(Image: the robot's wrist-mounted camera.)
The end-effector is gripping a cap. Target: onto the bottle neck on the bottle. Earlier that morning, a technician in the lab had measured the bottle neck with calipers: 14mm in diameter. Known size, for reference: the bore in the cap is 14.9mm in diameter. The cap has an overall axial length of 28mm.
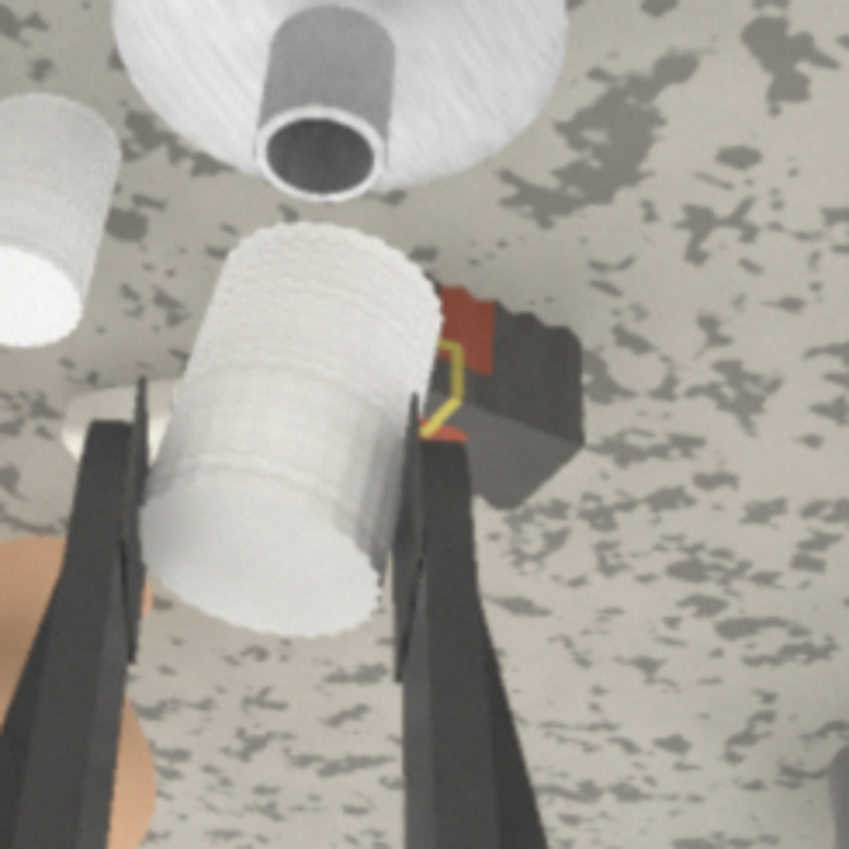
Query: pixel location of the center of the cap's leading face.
(330, 300)
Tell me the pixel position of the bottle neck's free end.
(319, 157)
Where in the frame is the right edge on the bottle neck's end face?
(386, 165)
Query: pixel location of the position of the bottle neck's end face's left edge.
(253, 149)
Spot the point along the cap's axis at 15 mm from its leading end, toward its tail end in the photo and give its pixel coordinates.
(292, 430)
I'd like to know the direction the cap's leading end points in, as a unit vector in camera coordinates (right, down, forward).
[0.27, -0.65, 0.71]
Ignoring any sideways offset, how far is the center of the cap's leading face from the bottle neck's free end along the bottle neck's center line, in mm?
21.8 mm
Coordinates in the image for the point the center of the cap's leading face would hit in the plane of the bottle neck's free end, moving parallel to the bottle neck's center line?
(348, 135)
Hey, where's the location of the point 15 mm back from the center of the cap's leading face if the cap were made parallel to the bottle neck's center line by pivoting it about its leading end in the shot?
(315, 436)
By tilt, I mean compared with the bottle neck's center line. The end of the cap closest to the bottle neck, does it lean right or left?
It leans right.
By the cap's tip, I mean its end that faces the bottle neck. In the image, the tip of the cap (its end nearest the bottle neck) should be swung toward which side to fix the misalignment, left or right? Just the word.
left
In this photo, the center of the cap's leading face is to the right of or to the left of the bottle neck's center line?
Right
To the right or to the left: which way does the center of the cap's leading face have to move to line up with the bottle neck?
Left
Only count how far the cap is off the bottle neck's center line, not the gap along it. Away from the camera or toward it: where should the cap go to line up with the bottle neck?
Away from it
